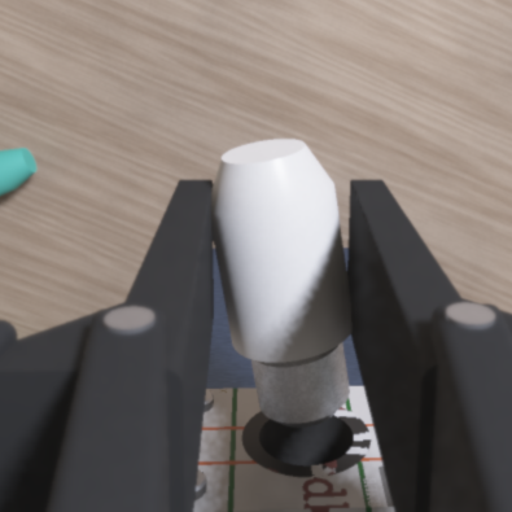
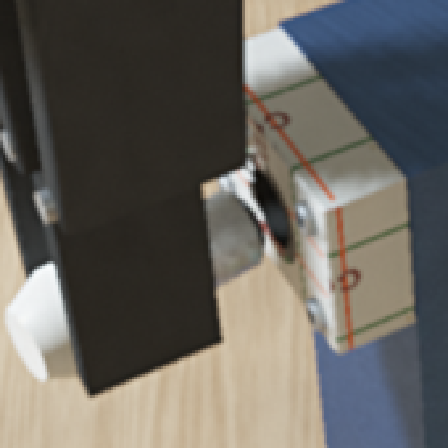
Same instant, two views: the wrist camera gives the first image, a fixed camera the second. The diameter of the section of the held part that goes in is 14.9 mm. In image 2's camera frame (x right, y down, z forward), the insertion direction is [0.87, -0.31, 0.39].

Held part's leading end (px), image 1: (306, 408)
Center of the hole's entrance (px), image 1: (306, 436)
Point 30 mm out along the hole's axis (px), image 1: (309, 263)
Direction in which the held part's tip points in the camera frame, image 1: [0.15, 0.97, 0.21]
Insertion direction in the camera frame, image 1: [-0.02, 0.98, 0.21]
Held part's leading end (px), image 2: (249, 222)
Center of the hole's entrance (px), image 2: (270, 208)
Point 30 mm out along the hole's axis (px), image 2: (109, 271)
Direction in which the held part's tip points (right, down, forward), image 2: [0.77, -0.40, 0.50]
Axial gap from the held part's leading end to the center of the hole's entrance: 4.2 mm
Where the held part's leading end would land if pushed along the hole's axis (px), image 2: (271, 213)
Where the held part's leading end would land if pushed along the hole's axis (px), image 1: (306, 431)

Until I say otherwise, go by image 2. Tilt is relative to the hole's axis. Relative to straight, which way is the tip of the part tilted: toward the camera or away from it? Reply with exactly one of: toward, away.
away

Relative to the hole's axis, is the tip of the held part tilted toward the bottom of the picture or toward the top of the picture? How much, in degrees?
7.1 degrees up

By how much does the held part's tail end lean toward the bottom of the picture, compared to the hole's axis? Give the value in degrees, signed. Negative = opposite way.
7.1

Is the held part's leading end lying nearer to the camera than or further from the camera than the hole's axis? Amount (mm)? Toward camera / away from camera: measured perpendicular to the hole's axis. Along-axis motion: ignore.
0.9 mm further
